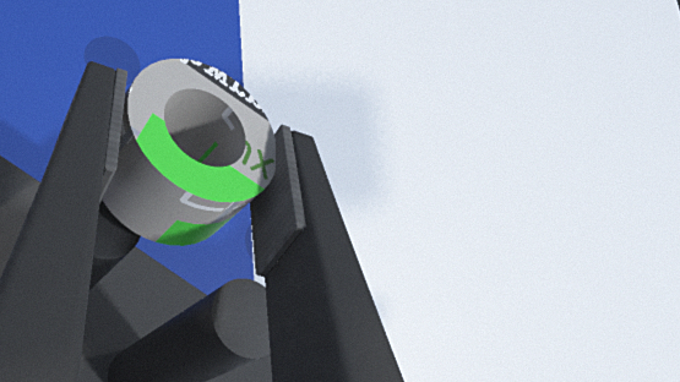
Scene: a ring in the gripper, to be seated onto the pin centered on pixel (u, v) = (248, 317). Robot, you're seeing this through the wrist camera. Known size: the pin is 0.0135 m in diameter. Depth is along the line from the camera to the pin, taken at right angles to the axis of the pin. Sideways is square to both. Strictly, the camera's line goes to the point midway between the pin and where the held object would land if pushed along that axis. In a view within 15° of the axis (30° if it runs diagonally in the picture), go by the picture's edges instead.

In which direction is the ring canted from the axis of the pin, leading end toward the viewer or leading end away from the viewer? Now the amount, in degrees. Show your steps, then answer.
If it were straight, the ring would be seen about 34° from end-on
It's seen about 41° from end-on
Its tail end leans 41 - 34 = 7° away from the viewer, so its leading end points toward the viewer
=> toward, 7°
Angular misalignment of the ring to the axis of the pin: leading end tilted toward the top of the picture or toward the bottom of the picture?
down
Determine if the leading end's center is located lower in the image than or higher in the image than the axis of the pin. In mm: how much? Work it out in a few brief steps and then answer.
Leading end at (162, 175), pin at (248, 317)
Gap along the axis ≈ 1.7 mm
Pushed straight on, it lands at (158, 179)
Its miss has a component of 163.4 px toward the top of the picture
Scale that way ≈ 5.9 px/mm
Offset = 163.4 / 5.9 = 27.7 mm
=> higher, 27.7 mm
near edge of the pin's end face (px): (222, 341)
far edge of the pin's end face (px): (272, 294)
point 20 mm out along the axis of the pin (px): (313, 282)
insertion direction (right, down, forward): [-0.41, 0.44, 0.80]
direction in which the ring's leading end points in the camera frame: [-0.46, 0.52, 0.72]
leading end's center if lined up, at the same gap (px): (253, 314)
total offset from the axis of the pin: 27.8 mm
